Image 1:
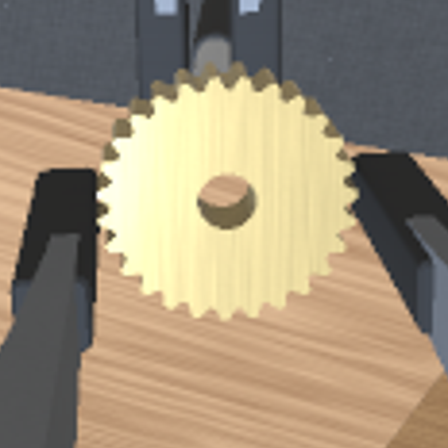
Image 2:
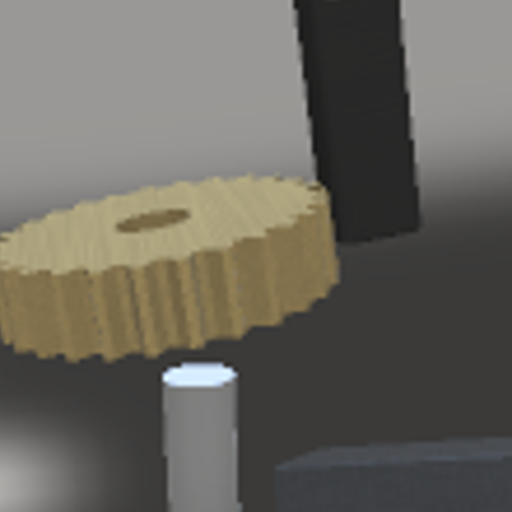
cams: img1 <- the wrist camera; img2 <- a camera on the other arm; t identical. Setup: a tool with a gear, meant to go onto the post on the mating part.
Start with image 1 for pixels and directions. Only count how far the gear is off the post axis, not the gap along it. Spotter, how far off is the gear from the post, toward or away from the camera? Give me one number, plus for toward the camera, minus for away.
-2 mm
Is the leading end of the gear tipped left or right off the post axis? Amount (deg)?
left, 7 degrees
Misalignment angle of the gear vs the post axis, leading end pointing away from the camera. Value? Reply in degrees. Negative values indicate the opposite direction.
1
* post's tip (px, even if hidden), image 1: (203, 147)
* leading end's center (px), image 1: (221, 180)
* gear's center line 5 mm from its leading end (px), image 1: (224, 192)
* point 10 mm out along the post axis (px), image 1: (201, 170)
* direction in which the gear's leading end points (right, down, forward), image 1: [0.01, -0.21, 0.98]
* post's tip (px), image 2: (198, 375)
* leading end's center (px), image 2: (165, 299)
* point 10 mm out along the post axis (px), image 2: (194, 285)
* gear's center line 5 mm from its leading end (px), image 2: (158, 254)
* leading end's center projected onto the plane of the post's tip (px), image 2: (169, 371)
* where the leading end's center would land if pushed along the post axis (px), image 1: (223, 161)
